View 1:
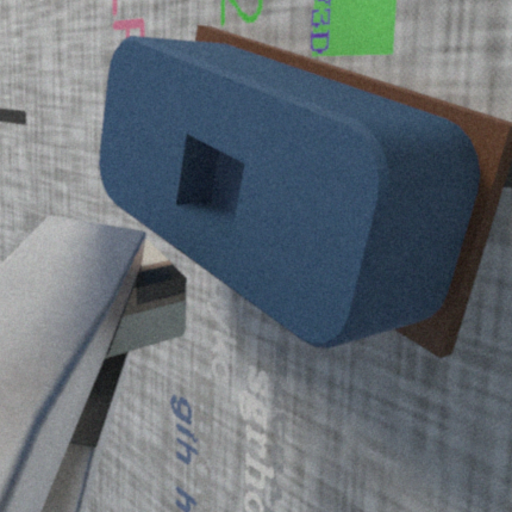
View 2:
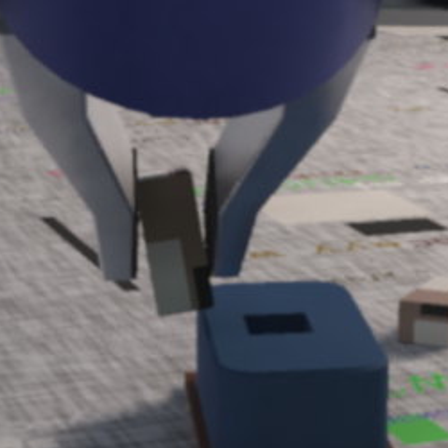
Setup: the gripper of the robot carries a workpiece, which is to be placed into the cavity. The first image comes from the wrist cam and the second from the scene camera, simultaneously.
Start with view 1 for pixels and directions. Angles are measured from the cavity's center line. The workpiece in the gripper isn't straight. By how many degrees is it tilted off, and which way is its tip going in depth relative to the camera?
10°, tip toward the camera
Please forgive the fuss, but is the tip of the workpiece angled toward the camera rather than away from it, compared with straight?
Yes
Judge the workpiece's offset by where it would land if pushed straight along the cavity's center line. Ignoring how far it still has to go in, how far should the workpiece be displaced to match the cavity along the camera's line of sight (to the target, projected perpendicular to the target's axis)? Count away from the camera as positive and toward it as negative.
-9.6 mm
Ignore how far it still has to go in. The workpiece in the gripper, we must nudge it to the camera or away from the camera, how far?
To the camera, 9.6 mm.
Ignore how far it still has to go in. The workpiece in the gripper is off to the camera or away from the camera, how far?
Away from the camera, 9.6 mm.
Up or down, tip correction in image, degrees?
Down 4°
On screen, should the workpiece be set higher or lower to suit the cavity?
higher
